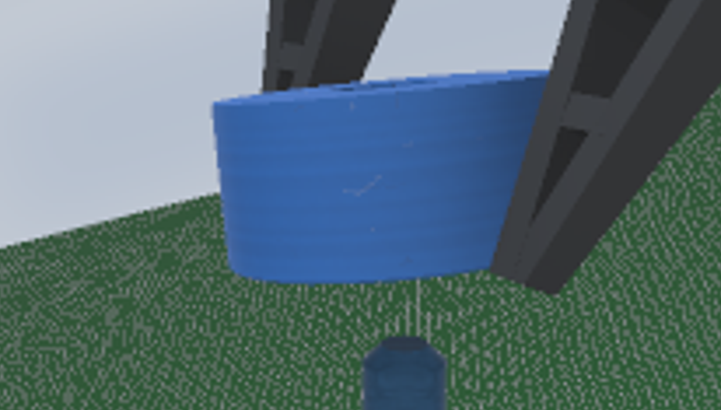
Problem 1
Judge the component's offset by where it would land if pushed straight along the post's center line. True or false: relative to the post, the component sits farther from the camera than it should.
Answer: True
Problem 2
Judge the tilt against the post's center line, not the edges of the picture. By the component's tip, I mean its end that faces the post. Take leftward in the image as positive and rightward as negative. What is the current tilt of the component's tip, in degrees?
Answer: -6°
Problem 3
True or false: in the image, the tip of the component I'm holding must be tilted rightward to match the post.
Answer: False
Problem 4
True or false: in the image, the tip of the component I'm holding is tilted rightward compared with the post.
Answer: True
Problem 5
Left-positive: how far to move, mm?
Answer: -0.6 mm
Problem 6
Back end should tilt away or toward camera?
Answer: toward
